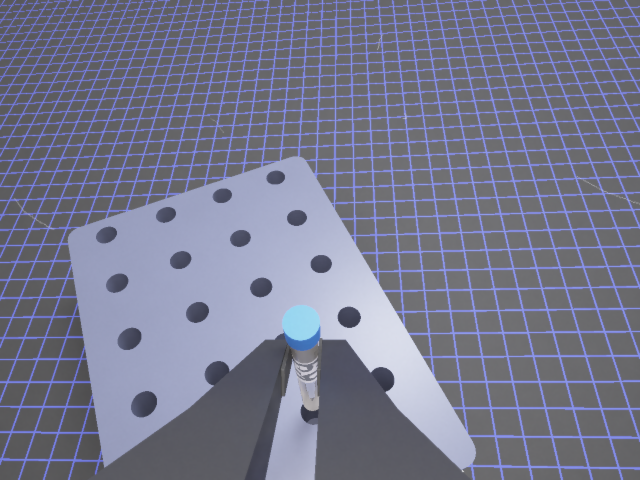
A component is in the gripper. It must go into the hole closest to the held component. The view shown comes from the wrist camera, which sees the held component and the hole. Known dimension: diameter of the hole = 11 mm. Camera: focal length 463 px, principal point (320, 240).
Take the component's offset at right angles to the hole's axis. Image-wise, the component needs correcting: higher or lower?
Lower
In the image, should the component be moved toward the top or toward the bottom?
Bottom
